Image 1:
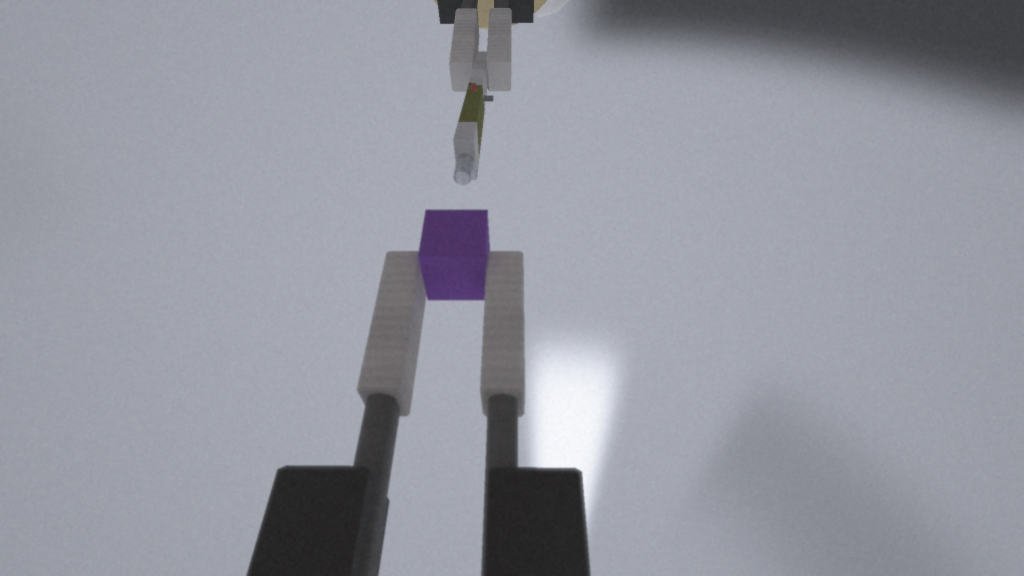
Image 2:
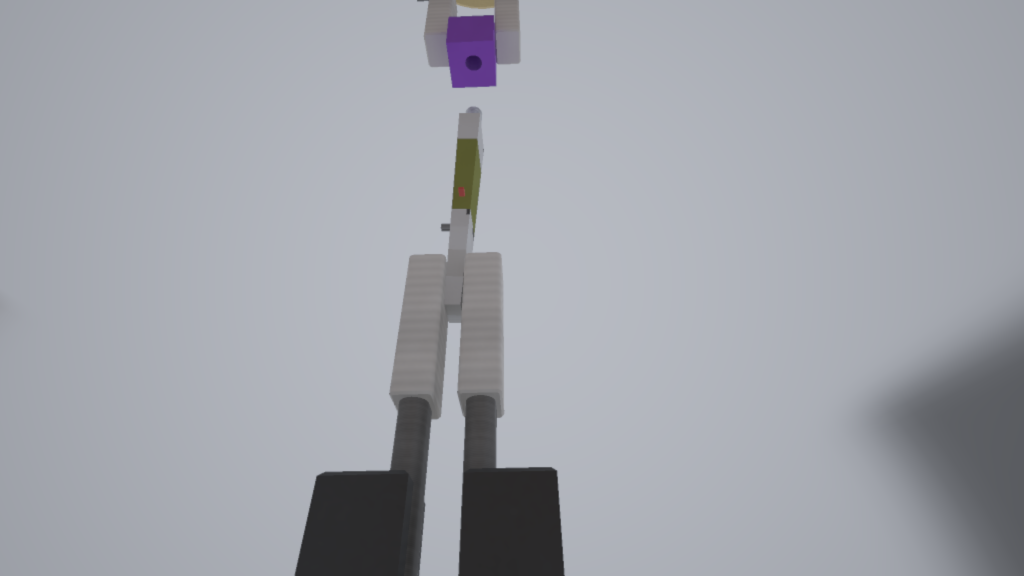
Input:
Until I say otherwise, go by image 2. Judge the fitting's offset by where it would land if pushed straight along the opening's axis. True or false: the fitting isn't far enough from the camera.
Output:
False

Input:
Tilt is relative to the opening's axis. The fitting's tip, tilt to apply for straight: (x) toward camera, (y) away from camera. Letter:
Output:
y

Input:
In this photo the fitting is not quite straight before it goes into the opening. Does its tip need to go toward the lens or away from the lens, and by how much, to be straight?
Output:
Away from the lens, 3°

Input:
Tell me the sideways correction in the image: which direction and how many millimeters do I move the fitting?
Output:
Left, 0.8 mm

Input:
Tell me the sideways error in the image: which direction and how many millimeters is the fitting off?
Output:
Right, 0.8 mm

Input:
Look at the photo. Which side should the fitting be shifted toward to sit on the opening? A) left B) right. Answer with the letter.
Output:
A

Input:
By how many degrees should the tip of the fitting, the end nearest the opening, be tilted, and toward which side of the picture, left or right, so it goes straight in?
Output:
2° to the left

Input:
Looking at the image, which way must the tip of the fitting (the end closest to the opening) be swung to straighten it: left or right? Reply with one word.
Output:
left

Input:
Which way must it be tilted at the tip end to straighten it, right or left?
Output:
left
